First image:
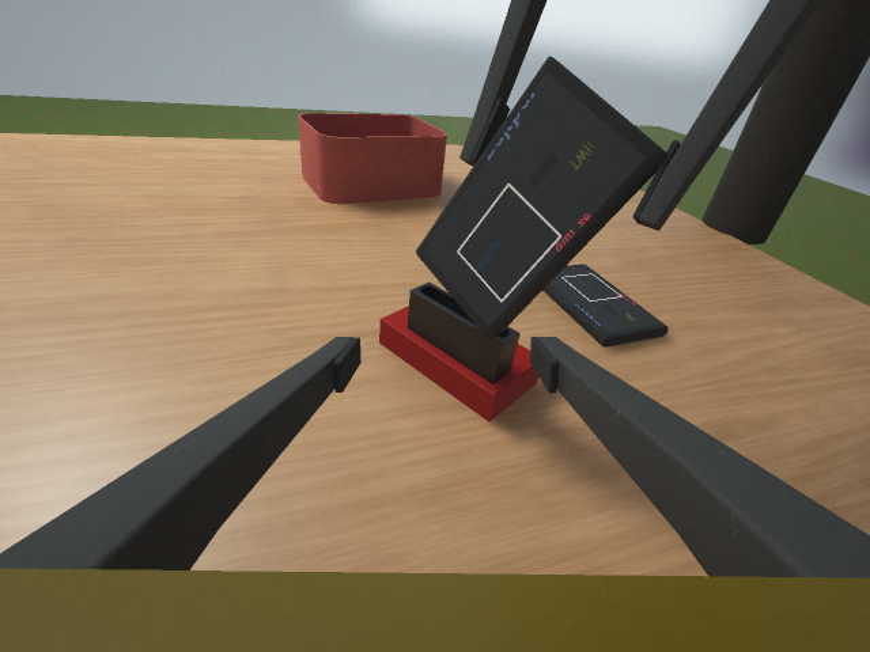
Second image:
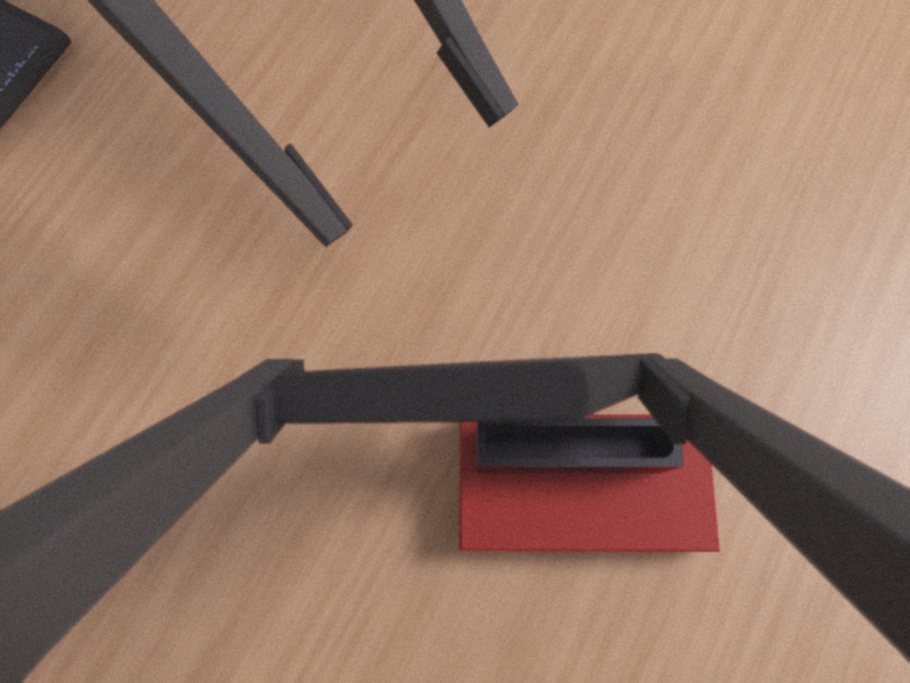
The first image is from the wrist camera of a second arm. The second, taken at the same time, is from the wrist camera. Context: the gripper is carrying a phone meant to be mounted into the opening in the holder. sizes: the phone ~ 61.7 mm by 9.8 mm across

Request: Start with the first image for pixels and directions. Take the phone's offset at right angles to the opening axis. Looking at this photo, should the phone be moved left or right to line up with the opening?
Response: It should be moved right.
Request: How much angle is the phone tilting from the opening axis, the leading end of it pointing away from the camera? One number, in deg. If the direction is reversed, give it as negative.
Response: 2.1
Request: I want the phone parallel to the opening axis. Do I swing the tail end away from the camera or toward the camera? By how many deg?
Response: Away, 2.1 degrees
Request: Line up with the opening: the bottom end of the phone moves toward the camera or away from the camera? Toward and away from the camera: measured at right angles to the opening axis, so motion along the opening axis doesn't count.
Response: Away
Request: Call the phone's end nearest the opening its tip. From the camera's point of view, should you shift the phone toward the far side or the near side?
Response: The far side
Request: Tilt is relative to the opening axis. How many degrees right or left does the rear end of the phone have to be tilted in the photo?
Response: 26.5° left.
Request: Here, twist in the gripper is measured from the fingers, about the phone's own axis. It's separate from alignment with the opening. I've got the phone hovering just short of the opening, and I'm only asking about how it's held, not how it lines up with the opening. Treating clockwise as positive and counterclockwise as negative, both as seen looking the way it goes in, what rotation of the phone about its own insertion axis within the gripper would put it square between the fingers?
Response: 2.9°
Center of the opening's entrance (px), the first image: (462, 310)
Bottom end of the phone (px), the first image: (454, 293)
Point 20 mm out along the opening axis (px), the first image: (467, 279)
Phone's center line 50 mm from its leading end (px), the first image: (517, 215)
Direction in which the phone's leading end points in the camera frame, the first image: [-0.53, 0.64, 0.56]
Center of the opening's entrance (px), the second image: (579, 441)
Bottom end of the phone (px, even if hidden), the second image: (565, 372)
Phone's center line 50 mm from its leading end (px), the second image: (513, 380)
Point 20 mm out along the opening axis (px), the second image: (589, 433)
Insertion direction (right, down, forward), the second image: [0.02, 0.26, 0.96]
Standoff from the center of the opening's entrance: 21 mm
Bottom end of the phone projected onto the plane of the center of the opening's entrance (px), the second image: (556, 386)
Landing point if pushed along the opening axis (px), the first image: (449, 327)
